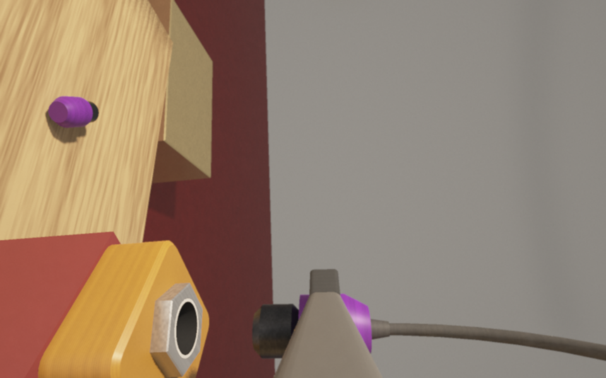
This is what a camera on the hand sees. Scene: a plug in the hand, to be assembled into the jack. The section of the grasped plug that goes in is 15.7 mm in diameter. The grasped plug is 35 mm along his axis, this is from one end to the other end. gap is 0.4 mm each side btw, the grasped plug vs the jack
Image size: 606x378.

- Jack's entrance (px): [187, 327]
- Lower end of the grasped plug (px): [255, 331]
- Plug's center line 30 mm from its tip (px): [353, 329]
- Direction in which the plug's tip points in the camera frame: [-1.00, 0.03, 0.05]
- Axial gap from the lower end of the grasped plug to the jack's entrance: 23.3 mm
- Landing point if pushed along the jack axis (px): [183, 334]

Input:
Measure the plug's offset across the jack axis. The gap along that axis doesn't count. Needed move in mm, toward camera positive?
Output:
-2.9 mm

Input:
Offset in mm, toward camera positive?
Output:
2.9 mm

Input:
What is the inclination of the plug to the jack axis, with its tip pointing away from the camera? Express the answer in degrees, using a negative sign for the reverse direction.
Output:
-5

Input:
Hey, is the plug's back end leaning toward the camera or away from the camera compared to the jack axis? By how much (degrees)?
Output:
Away, 5 degrees

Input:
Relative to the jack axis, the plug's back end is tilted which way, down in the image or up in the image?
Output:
Down

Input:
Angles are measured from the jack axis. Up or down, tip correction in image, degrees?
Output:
Down 2°

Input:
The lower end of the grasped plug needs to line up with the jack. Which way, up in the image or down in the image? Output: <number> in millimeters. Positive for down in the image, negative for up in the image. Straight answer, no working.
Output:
-1.9
